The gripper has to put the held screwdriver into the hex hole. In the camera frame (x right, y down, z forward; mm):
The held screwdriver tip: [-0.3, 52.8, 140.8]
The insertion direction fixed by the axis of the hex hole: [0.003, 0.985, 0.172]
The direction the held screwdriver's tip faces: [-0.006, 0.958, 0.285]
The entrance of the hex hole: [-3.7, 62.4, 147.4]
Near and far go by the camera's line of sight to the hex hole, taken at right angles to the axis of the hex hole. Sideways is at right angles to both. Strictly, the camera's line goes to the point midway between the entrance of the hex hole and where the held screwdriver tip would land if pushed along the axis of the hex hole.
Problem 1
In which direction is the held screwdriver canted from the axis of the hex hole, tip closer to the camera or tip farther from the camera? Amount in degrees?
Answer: Farther, 7°
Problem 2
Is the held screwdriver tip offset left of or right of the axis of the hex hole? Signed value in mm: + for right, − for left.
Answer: 3
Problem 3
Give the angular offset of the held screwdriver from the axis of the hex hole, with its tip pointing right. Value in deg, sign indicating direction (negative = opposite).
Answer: 0
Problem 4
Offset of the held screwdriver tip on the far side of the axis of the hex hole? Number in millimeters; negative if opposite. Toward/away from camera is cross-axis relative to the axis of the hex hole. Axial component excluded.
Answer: -5
